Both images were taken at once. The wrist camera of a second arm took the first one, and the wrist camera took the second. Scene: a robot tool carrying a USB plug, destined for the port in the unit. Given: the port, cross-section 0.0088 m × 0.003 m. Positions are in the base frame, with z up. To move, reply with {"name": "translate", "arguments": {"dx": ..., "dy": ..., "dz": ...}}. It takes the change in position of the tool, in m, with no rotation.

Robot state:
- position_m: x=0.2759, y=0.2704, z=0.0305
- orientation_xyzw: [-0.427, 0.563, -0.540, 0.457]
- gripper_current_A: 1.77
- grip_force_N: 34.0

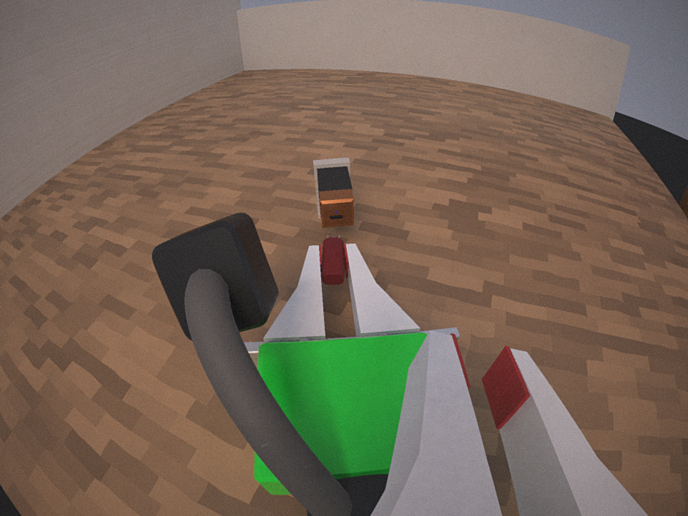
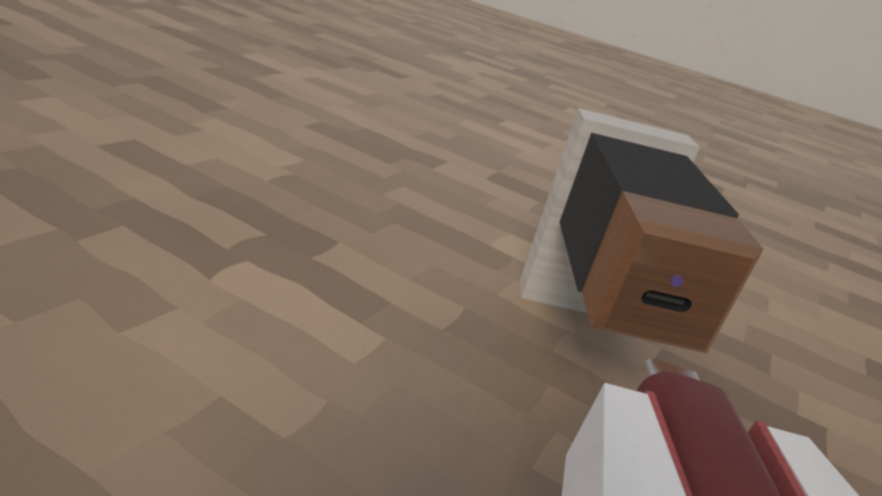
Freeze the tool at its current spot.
{"name": "translate", "arguments": {"dx": 0.0000, "dy": 0.0000, "dz": 0.0000}}
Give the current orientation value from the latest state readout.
[-0.427, 0.563, -0.540, 0.457]
